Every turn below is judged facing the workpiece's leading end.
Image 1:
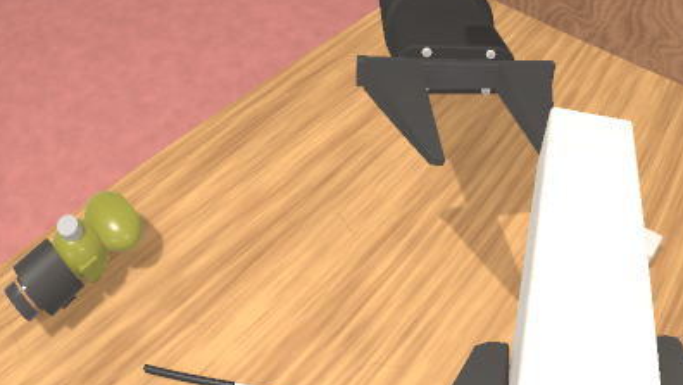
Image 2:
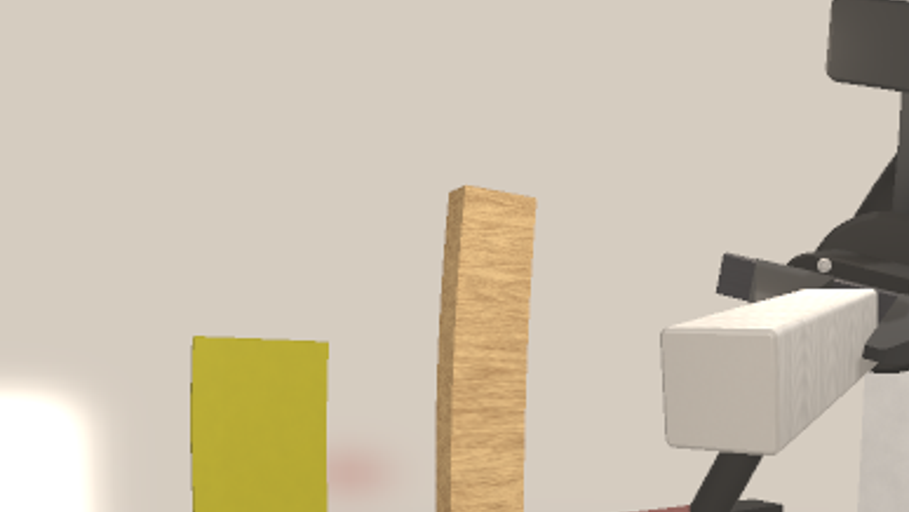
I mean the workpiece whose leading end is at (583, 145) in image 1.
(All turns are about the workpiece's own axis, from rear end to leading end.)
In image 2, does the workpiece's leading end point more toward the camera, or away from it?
Toward

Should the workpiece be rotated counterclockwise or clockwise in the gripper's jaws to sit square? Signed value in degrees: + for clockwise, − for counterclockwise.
+14
